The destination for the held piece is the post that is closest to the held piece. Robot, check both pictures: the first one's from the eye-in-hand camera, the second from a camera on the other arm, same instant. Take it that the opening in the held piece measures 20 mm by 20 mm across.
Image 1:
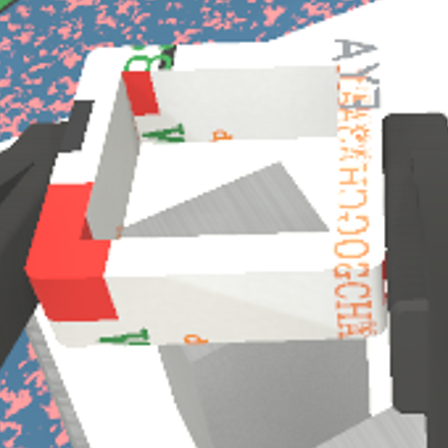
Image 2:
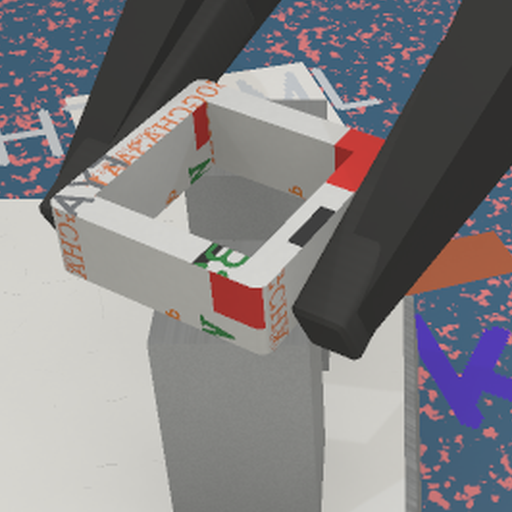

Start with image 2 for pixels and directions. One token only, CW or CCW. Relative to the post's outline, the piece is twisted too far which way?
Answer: CW
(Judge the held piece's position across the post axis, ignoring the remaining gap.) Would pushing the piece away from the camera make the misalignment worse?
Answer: Yes
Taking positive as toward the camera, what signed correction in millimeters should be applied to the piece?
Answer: +1 mm
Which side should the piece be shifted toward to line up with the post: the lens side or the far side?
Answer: the lens side
